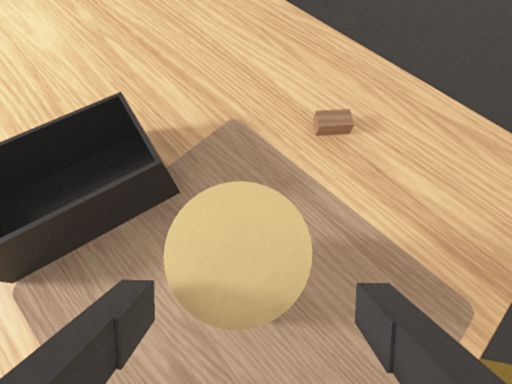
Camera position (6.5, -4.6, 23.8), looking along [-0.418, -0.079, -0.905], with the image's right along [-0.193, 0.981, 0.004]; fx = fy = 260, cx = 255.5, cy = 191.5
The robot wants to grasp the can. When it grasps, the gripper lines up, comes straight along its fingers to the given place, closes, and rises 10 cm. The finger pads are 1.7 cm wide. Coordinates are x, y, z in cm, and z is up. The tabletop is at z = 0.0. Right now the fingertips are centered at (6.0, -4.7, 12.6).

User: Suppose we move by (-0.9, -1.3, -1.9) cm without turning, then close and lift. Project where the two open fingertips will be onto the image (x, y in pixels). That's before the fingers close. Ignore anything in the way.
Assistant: (149, 276) and (313, 279)

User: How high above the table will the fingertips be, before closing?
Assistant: 10.7 cm

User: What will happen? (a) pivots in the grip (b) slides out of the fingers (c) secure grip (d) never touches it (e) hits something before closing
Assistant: c

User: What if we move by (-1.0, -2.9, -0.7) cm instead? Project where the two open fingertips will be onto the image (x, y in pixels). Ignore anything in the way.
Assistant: (107, 263) and (284, 265)
